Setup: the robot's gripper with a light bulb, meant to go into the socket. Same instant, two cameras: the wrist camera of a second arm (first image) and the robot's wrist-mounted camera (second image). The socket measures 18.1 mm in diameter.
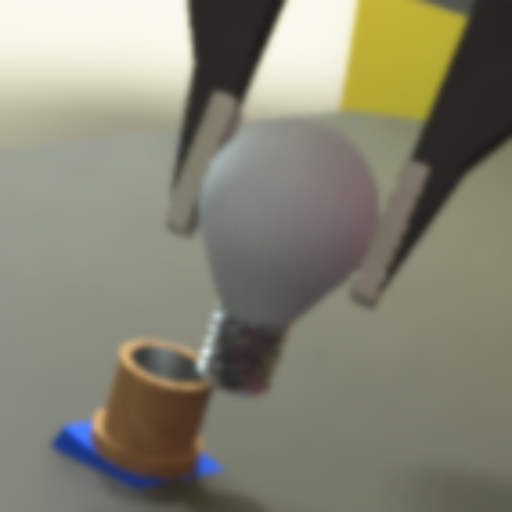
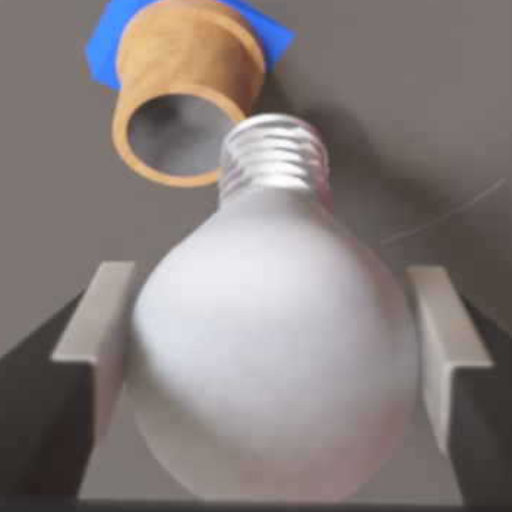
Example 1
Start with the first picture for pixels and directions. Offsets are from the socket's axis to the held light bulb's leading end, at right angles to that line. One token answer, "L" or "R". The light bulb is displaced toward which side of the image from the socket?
R

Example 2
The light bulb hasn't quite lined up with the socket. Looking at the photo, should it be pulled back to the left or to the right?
It should be pulled back to the left.

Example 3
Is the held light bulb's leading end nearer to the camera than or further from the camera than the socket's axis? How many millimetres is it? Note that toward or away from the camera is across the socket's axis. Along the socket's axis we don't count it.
Nearer, 3.4 mm

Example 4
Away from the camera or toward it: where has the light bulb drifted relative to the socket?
Toward it
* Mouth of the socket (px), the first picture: [168, 364]
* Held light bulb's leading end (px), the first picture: [233, 379]
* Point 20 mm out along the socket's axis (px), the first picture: [193, 281]
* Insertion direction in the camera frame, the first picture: [-0.25, 0.80, 0.54]
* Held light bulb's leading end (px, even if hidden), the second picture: [274, 151]
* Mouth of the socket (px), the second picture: [181, 136]
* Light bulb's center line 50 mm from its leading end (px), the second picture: [270, 441]
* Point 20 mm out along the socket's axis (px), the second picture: [169, 228]
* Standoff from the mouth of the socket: 2.6 mm
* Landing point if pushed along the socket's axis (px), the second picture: [274, 140]
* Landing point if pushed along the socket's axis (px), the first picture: [230, 389]
